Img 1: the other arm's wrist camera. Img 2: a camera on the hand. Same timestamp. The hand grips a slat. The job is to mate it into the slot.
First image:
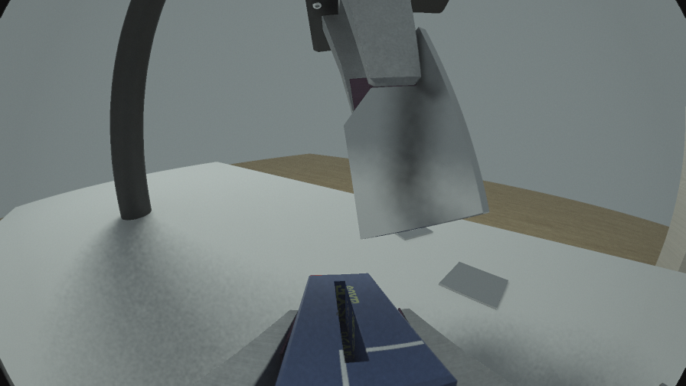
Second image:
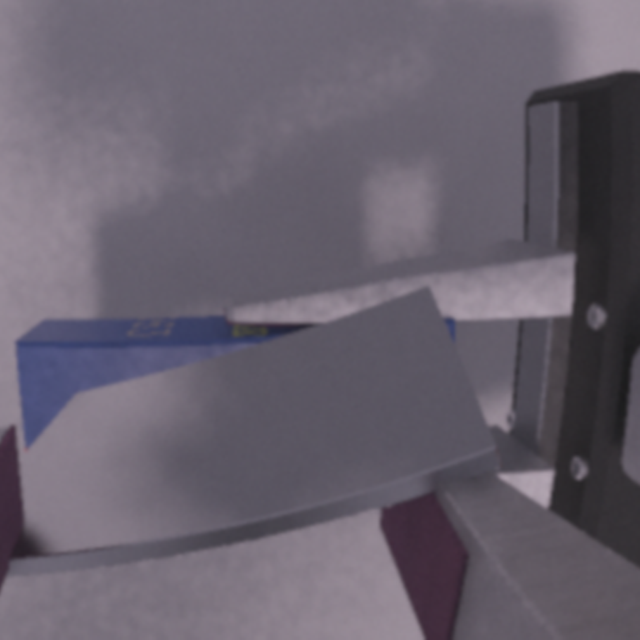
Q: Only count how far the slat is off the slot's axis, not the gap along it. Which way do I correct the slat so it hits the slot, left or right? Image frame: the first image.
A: left
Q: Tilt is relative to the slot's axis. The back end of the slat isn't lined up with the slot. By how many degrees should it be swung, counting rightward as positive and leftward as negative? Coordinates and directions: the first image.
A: +7.2°
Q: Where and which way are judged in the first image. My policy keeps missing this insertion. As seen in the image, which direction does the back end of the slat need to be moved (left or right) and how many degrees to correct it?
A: Right, 7.2 degrees
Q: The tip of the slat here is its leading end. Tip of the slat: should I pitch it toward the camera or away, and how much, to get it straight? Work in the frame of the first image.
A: Away, 5.4°
